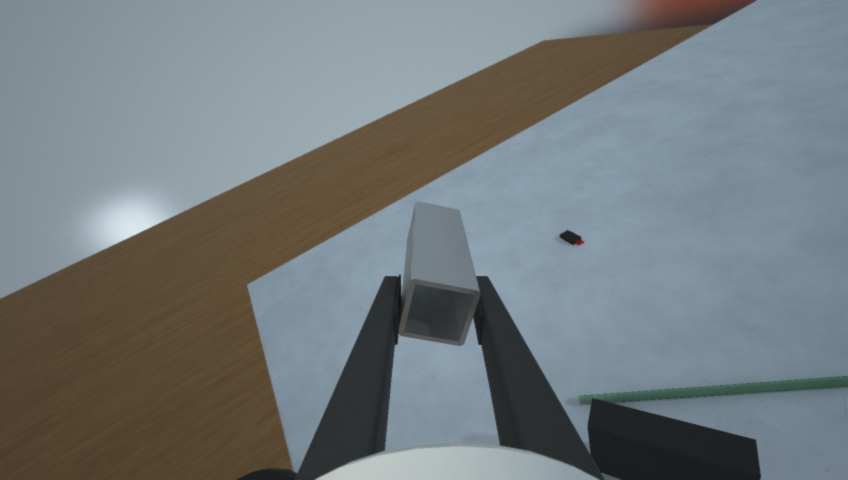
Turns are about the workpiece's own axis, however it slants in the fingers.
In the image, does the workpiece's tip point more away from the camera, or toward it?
away

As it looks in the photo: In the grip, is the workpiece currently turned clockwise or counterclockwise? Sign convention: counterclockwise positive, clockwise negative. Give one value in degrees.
-12

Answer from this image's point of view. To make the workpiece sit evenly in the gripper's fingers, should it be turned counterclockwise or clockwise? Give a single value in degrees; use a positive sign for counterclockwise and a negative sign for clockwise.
12
